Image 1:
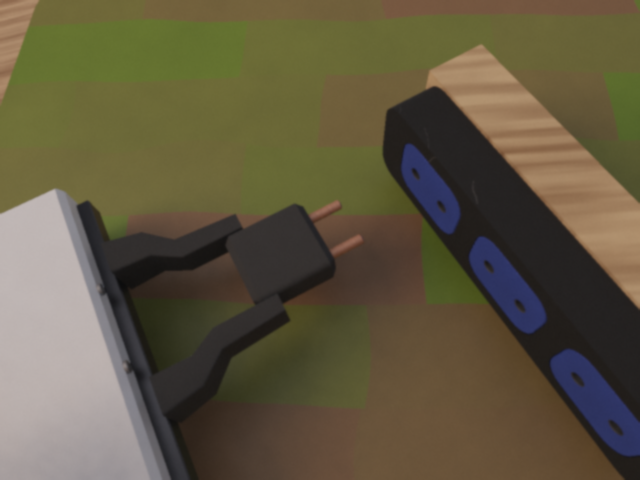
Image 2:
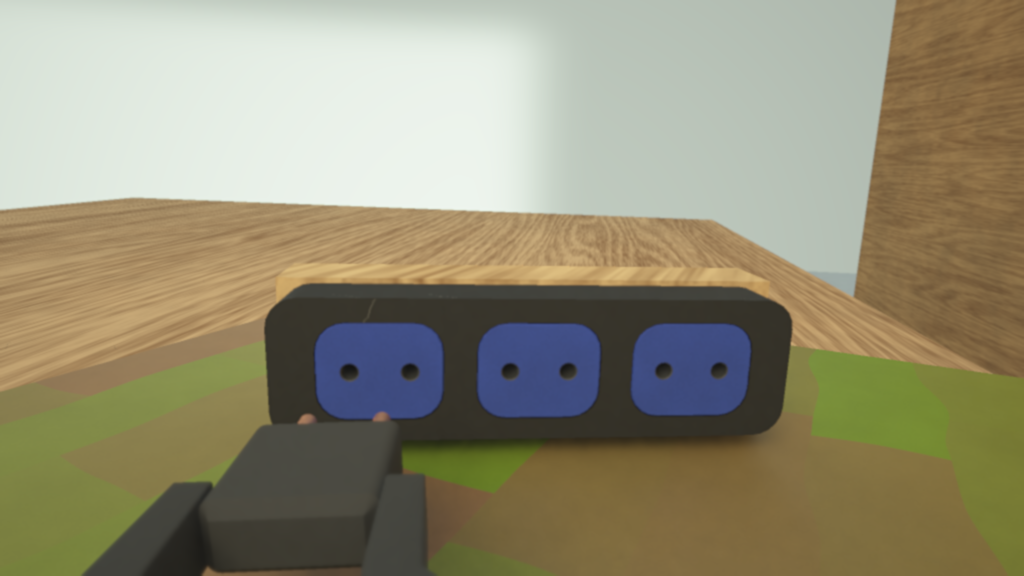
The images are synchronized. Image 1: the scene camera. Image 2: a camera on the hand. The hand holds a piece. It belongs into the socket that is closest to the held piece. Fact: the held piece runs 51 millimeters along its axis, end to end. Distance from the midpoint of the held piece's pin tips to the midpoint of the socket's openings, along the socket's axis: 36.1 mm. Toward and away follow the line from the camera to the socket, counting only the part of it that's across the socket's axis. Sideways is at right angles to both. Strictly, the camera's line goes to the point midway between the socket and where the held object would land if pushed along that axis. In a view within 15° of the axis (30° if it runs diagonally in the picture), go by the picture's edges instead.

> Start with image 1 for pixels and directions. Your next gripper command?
Tilt the piece's rear end 2° toward the camera, pivoting on its tip. Twist it 2° clockwise, as seen from its rear end. Shift the piece 4.3 mm down in the image and 2.0 mm toward the camera. Then guide it straight in.
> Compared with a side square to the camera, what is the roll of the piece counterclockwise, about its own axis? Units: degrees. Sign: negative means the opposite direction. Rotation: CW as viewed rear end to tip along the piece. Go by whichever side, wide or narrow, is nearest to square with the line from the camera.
26
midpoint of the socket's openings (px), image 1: (428, 190)
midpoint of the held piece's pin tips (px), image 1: (351, 220)
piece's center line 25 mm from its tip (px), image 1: (298, 247)
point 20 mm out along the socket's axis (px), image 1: (389, 211)
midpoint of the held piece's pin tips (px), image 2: (345, 420)
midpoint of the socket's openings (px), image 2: (379, 372)
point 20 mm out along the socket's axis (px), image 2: (372, 396)
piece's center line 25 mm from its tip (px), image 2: (323, 469)
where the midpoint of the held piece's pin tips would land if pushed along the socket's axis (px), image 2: (364, 372)
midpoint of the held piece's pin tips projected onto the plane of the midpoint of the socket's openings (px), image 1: (421, 182)
